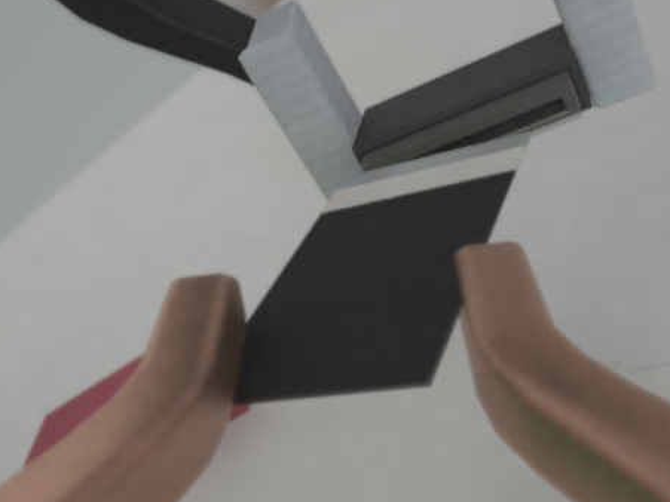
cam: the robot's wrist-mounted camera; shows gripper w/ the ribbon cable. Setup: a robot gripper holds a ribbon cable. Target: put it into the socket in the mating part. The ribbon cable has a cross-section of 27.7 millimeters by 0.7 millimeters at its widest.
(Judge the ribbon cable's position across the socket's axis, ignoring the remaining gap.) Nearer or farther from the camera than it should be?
nearer
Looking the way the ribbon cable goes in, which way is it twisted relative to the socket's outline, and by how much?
Clockwise, 3°
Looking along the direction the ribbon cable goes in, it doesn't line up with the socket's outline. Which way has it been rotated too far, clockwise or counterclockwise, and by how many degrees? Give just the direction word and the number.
clockwise 3
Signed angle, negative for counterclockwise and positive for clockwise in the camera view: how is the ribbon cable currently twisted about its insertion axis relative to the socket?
3°
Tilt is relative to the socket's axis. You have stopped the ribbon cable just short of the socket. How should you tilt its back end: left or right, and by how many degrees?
Right, 11°
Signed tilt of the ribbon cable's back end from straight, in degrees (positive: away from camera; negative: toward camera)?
+6°
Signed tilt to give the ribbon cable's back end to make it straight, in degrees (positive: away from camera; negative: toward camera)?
-6°
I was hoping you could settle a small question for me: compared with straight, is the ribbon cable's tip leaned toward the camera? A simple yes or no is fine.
Yes
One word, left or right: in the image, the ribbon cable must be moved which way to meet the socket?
right
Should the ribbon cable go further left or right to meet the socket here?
right
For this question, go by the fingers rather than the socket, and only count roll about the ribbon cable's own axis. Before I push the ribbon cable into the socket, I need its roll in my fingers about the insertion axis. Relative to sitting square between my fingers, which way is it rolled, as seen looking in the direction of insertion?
Counterclockwise
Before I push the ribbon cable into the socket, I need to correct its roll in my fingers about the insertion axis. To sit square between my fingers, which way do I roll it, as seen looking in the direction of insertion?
Clockwise
